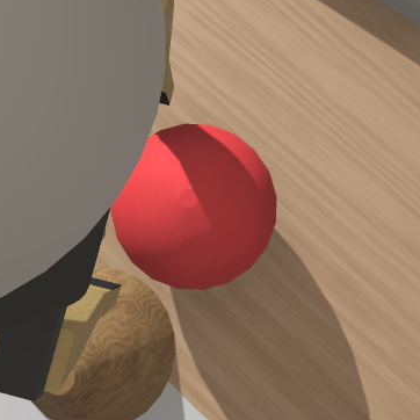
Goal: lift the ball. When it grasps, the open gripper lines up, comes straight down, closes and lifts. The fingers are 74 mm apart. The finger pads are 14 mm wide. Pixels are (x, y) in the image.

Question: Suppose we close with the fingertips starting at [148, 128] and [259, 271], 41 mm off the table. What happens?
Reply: It's held firmly, and lifts cleanly.
